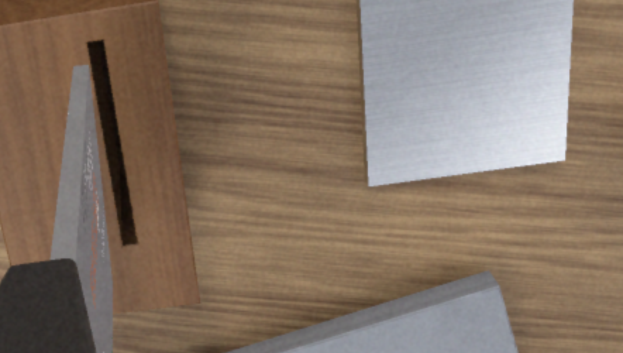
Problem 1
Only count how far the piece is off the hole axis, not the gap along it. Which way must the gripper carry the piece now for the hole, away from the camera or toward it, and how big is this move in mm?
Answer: Toward the camera, 1.5 mm.

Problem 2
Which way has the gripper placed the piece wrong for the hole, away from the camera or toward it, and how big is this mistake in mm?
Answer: Away from the camera, 1.5 mm.

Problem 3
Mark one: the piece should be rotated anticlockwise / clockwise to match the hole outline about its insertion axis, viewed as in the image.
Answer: anticlockwise

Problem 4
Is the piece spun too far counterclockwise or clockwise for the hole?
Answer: Clockwise

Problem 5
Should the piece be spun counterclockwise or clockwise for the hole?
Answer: Counterclockwise

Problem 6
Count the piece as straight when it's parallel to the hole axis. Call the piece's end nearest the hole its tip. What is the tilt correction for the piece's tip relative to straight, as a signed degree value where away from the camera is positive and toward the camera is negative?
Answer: -2°

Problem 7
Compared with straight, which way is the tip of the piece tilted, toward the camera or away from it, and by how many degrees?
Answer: Away from the camera, 2°

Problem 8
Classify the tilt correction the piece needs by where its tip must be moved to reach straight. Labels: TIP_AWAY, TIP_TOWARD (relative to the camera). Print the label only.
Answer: TIP_TOWARD

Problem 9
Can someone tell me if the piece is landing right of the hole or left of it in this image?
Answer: It's landing left of it.

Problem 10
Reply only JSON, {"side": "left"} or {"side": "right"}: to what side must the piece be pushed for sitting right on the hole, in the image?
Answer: {"side": "right"}
